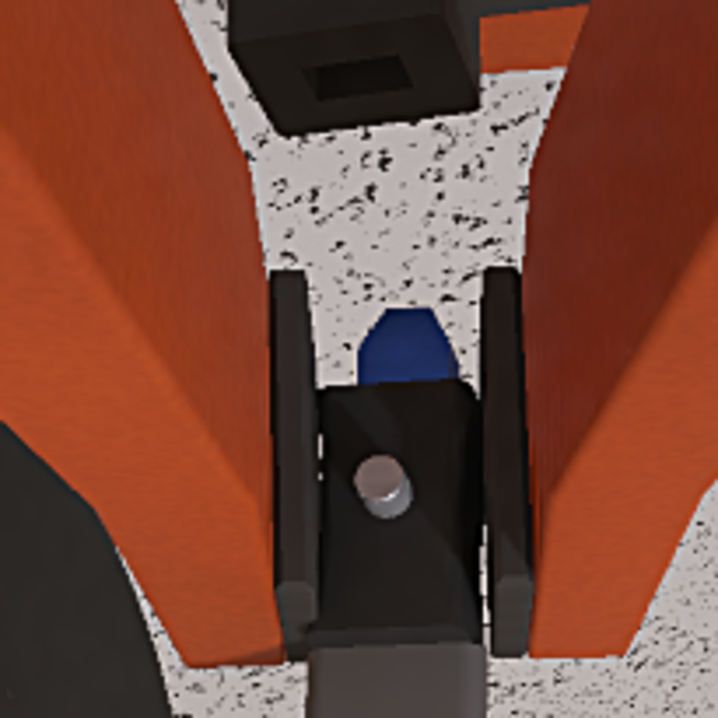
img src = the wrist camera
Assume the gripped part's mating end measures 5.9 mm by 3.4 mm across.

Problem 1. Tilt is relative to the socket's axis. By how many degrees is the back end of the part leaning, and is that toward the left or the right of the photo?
3.3°, toward the left.

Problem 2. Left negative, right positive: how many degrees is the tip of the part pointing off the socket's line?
3.3°

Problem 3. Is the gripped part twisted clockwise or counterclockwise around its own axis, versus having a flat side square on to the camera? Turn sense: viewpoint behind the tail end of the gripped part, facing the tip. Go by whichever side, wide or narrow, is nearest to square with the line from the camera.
Counterclockwise

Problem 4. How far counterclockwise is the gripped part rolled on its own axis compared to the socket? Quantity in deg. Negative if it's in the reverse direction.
-1.8

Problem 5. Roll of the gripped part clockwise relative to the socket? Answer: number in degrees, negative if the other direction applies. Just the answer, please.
1.8

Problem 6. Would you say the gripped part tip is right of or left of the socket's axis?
Right

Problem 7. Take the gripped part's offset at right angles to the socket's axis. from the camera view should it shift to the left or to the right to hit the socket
to the left

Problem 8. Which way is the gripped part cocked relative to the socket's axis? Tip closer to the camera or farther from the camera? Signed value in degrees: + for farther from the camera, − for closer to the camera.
1.3

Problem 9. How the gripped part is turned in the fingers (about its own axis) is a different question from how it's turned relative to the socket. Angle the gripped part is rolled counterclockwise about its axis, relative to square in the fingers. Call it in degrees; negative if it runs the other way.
12.1

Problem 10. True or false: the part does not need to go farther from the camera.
True

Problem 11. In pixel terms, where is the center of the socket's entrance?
[357, 78]

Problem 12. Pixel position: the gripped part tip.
[411, 314]

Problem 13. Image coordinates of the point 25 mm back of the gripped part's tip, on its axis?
[397, 679]

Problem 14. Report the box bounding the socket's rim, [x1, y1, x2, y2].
[299, 54, 414, 101]

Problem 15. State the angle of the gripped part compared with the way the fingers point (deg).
86.9°

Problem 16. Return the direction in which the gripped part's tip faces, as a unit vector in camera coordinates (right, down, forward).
[0.01, -0.96, 0.28]

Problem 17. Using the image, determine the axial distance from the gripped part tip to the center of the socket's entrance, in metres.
0.013 m

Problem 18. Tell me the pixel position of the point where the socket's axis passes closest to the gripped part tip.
[361, 262]
